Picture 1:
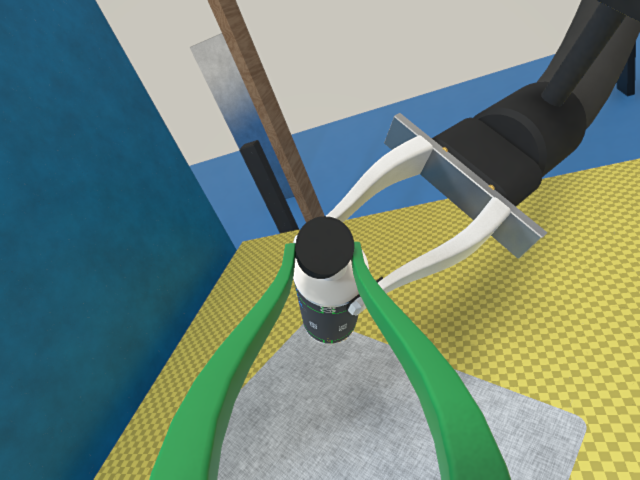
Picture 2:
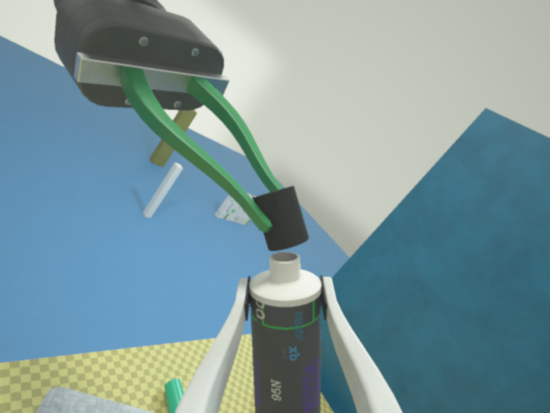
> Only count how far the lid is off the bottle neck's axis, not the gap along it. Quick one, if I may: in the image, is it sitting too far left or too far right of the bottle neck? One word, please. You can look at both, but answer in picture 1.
left

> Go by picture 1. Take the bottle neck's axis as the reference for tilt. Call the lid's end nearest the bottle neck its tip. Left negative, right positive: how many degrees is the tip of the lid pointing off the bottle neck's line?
-4°

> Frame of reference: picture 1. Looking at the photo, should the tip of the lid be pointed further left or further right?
It should be pointed further right.

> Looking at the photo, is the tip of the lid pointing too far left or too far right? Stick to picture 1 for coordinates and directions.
It's pointing too far left.

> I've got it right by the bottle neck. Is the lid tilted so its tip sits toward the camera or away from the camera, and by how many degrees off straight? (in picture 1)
Tip away from the camera, 17°

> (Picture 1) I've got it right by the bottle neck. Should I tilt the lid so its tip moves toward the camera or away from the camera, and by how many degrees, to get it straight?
Tip toward the camera, 17°

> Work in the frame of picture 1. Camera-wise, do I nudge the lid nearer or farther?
farther
